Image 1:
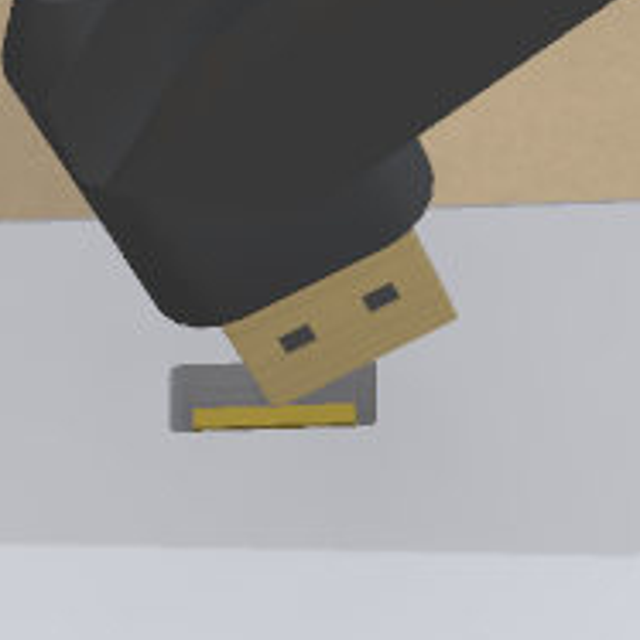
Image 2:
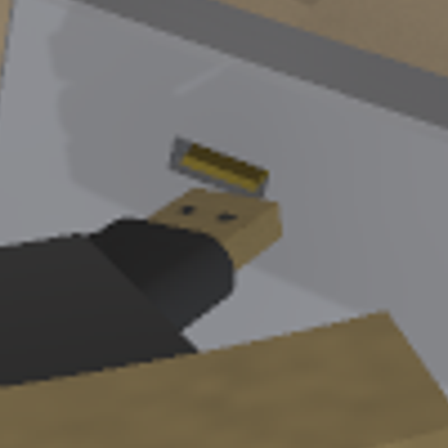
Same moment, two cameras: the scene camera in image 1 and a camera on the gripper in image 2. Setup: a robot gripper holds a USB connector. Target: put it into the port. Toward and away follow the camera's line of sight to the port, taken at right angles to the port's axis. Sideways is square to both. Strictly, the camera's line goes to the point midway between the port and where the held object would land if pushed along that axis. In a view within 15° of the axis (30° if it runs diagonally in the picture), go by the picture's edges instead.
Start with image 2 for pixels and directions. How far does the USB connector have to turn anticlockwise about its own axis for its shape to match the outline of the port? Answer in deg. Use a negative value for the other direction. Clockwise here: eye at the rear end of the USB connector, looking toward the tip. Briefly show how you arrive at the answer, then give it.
Across its tip, its midline runs from (236, 193) to (240, 228)
Matched to the port, that would run from (241, 195) to (234, 226)
So it's rolled about 20° anticlockwise
=> -20
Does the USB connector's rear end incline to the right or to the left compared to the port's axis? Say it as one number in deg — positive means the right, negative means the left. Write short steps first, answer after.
Tip at (238, 211)
10 mm back along its center line: (184, 248)
If it were straight, that would be at (204, 253)
The difference has a component of 18.2 px to the left
At about 9.15 px/mm, that's 18.2 / 9.15 = 2.0 mm
Its rear end leans asin(2.0 / 10) = 12° that way, so its tip points to the right
=> -12
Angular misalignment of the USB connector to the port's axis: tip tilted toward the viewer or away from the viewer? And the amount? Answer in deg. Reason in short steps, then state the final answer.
Tip at (238, 211)
10 mm back along its center line: (184, 248)
If it were straight, that would be at (204, 253)
The difference has a component of 10.5 px away from the viewer
At about 7.38 px/mm, that's 10.5 / 7.38 = 1.4 mm
Its rear end leans asin(1.4 / 10) = 8° that way, so its tip points toward the viewer
=> 8 degrees toward
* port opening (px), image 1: (273, 395)
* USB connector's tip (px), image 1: (354, 337)
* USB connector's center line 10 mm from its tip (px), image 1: (303, 250)
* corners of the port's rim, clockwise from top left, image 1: (170, 365), (376, 358), (377, 425), (168, 432)
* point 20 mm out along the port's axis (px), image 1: (248, 196)
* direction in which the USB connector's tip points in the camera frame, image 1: [0.26, 0.50, 0.83]
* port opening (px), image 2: (218, 170)
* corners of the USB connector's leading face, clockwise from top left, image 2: (193, 185), (280, 201), (283, 237), (198, 220)
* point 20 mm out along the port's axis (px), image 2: (147, 250)
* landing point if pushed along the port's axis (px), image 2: (257, 187)
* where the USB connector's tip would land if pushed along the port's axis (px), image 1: (359, 396)
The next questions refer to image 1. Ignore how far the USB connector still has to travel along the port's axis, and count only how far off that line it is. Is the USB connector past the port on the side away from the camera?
No
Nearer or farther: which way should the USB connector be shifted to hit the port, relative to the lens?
Farther
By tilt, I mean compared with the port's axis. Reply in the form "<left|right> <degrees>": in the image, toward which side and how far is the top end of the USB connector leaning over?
left 14
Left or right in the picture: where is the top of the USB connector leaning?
Left
